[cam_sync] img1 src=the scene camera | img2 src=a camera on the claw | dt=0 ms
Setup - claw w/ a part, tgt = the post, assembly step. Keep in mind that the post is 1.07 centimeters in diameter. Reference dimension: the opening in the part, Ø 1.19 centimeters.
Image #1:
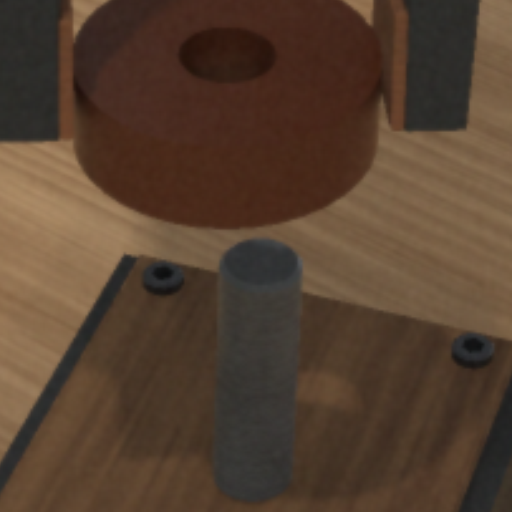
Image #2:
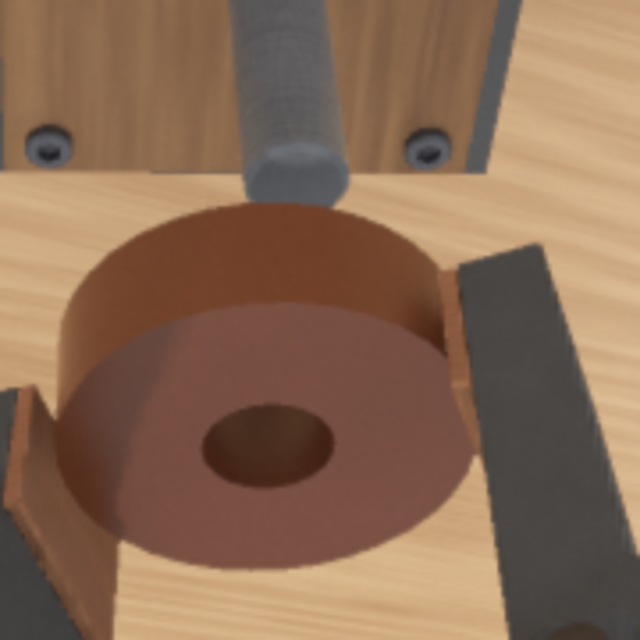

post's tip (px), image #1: (261, 261)
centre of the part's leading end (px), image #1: (225, 136)
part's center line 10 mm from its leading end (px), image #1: (227, 69)
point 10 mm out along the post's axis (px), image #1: (263, 199)
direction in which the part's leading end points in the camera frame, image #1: [-0.06, 0.86, 0.51]
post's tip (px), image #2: (297, 187)
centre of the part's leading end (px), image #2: (261, 345)
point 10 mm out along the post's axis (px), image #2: (305, 260)
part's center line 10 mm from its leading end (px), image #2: (267, 428)
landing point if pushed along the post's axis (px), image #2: (248, 197)
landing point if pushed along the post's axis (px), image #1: (221, 259)
